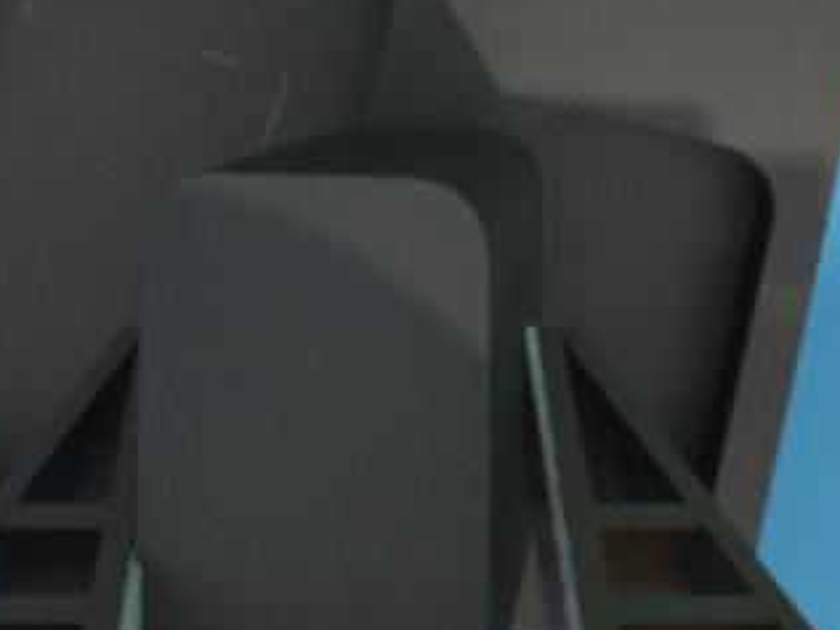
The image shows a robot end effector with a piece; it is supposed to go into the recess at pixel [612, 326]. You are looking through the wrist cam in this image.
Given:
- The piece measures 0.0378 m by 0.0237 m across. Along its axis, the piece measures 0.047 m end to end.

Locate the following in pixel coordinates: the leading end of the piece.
(422, 323)

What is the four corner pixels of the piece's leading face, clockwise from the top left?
(307, 127), (541, 131), (545, 532), (303, 513)

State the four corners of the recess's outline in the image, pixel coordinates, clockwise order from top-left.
(529, 95), (787, 160), (698, 566), (434, 495)

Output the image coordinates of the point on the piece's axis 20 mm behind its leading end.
(384, 370)

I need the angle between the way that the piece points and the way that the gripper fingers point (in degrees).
36

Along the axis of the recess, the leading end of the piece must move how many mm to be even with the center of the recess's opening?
Can't tell exactly when looking along the axis: probably 0 to 15 mm. A look from the side would settle it.

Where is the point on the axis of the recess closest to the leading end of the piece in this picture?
(619, 334)

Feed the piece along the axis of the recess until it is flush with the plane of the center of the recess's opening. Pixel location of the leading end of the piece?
(421, 315)

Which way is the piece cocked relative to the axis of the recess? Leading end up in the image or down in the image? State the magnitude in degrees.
0°

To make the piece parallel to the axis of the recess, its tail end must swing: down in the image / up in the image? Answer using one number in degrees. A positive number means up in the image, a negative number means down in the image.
0

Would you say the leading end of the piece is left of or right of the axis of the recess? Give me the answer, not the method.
left

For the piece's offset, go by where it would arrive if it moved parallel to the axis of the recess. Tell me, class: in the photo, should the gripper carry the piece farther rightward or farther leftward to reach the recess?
It should carry it farther rightward.

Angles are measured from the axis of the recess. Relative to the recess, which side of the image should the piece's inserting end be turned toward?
Left

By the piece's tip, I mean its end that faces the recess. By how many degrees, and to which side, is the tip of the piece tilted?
11° to the right

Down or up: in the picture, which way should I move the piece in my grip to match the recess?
down

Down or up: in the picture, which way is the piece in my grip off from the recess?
up

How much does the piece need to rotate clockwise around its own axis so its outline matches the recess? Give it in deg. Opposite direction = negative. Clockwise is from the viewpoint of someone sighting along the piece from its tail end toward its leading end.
14

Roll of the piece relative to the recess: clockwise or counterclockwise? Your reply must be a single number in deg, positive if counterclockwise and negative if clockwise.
14
